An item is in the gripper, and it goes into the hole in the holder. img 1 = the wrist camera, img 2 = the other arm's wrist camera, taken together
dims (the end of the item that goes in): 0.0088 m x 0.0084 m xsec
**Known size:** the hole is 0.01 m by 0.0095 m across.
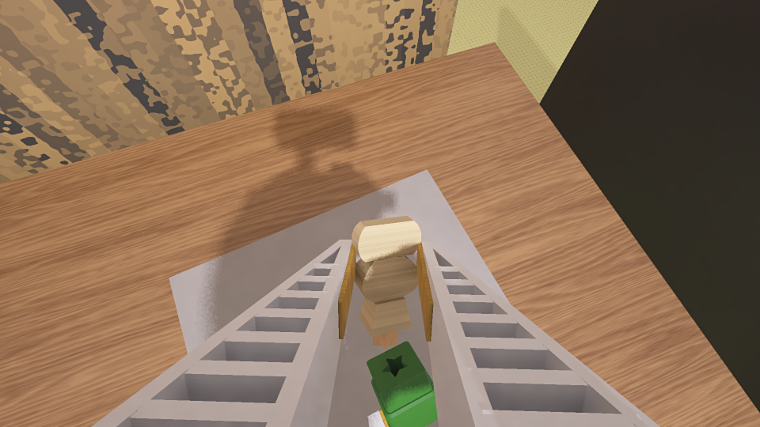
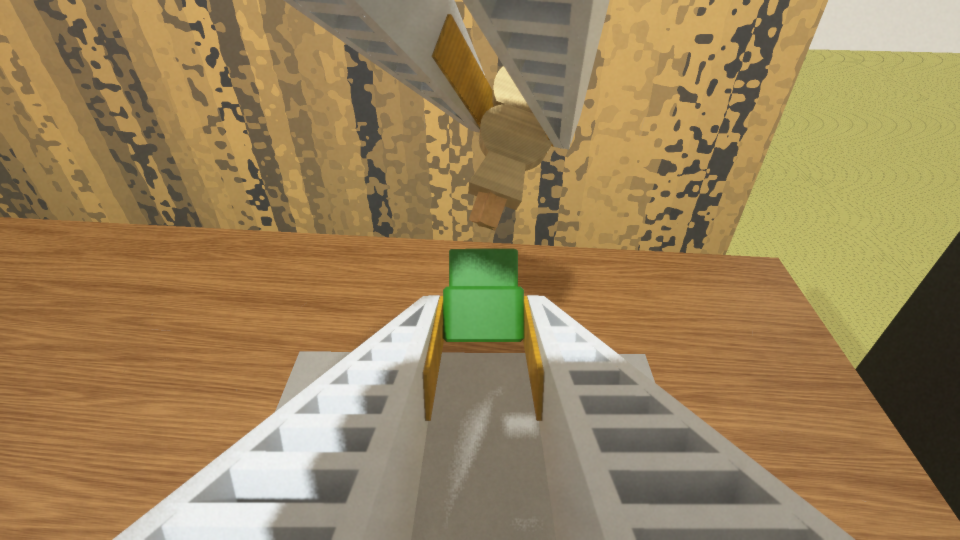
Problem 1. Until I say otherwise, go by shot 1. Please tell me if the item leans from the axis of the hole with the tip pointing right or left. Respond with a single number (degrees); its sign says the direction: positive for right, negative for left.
-19.2
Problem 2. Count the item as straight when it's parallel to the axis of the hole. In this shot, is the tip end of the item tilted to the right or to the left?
It's tilted to the left.
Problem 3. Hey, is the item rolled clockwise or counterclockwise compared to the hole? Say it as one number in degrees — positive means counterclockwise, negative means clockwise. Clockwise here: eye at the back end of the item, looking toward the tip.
+3.3
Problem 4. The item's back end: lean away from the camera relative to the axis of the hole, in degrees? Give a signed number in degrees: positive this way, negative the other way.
+2.1
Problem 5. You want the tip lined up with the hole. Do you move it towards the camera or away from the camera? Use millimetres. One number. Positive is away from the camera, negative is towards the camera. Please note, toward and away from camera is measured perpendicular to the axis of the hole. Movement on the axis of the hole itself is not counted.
-4
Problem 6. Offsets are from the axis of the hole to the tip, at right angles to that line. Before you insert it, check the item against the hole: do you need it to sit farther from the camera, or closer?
Closer
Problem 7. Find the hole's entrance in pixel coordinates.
(394, 365)
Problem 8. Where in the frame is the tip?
(384, 342)
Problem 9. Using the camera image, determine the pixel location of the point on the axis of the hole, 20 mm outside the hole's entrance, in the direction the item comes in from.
(378, 325)
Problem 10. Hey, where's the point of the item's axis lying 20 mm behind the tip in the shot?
(385, 294)
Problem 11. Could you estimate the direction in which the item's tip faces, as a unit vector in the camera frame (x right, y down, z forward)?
[-0.01, 0.95, 0.32]
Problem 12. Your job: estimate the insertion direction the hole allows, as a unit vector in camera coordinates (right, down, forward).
[0.30, 0.86, 0.41]
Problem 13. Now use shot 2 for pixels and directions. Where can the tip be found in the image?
(483, 225)
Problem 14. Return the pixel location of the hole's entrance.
(483, 252)
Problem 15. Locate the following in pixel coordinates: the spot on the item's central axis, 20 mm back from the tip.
(506, 161)
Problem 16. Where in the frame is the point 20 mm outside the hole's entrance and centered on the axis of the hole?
(483, 181)
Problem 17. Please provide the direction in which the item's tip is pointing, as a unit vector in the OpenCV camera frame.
[-0.33, 0.94, -0.09]
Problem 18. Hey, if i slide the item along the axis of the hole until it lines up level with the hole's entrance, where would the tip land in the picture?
(483, 254)
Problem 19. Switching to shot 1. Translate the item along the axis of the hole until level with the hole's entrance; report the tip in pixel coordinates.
(391, 358)
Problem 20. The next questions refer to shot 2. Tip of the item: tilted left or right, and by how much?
Left by 19.3°
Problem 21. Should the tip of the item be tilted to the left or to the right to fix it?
The tip should be tilted to the right.
